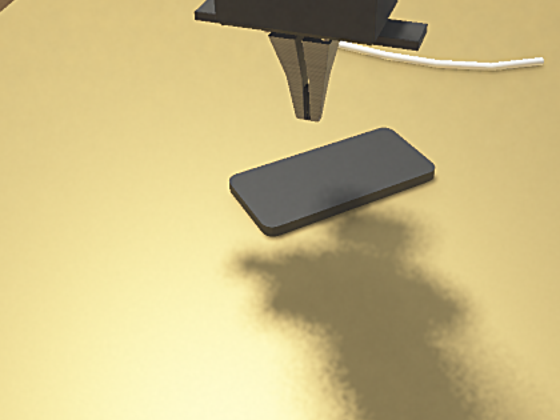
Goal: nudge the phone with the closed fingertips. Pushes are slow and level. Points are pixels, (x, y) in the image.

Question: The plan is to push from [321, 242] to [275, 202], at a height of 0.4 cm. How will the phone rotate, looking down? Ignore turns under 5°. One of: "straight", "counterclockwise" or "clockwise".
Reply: clockwise
